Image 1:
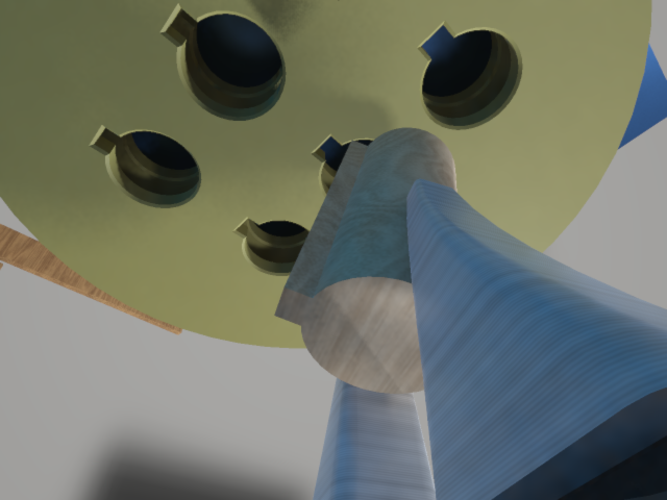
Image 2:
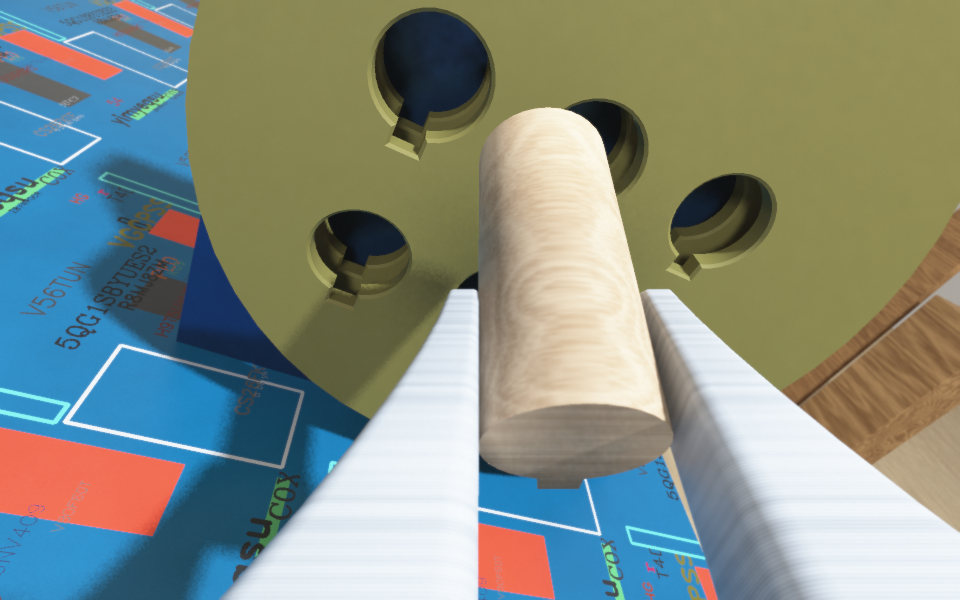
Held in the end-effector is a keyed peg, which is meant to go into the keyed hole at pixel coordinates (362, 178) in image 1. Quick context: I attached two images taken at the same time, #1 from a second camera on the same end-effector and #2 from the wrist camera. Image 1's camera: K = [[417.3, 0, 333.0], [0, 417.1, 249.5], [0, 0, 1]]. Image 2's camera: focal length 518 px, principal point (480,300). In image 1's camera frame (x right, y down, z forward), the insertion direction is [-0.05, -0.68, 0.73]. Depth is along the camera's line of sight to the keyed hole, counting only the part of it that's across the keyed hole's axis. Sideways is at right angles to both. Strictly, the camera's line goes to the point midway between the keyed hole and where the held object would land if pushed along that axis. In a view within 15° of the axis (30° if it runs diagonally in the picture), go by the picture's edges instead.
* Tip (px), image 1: (406,174)
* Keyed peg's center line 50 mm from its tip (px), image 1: (392,264)
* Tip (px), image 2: (541,164)
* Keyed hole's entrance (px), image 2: (590,158)
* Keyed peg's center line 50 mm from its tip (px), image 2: (559,325)
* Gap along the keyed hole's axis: 21.2 mm
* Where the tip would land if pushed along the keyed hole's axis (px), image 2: (531,136)
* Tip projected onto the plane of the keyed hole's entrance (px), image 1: (395,143)
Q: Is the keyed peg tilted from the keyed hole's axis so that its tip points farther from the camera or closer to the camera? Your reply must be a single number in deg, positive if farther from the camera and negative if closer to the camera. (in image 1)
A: +11
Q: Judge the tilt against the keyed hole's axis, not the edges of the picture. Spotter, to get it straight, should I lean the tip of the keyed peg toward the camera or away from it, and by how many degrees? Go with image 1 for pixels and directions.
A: Toward the camera, 11°
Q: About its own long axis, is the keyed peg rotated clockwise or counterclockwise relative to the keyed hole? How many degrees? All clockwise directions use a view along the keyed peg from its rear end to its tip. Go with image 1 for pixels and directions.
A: Counterclockwise, 26°
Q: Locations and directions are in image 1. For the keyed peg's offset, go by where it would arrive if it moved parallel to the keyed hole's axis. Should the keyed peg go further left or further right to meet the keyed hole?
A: left
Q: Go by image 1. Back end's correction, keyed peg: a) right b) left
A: a
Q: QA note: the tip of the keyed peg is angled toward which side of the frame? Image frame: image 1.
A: Right
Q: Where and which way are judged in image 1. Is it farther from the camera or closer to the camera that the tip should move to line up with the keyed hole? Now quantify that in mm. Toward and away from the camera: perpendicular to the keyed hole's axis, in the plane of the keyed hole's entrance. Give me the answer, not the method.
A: Farther, 10.8 mm
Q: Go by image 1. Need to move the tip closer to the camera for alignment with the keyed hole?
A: No
